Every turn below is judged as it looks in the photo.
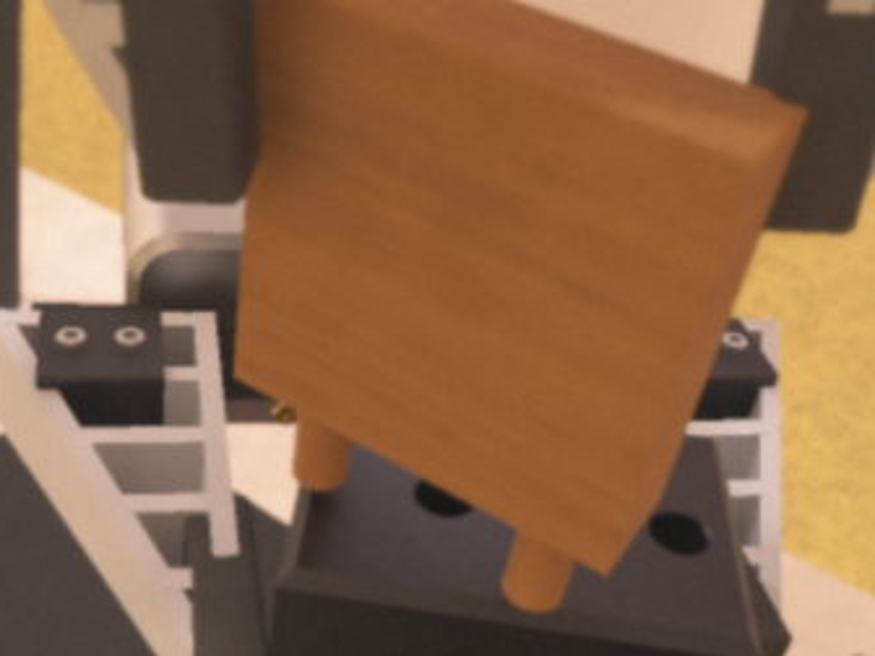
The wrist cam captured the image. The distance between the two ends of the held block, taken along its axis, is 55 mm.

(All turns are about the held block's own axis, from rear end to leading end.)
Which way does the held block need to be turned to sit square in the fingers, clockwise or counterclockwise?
Counterclockwise
